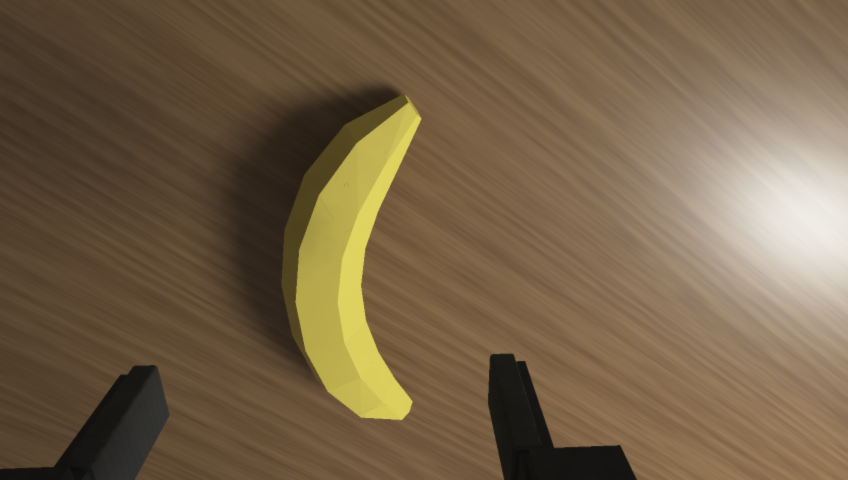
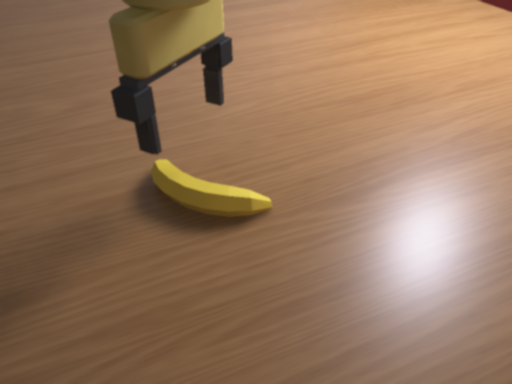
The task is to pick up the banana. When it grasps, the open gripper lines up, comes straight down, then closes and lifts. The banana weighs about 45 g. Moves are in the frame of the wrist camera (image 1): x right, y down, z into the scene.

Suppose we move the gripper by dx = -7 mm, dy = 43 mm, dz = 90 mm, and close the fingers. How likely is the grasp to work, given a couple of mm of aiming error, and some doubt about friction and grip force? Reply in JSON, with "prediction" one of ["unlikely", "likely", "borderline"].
{"prediction": "unlikely"}
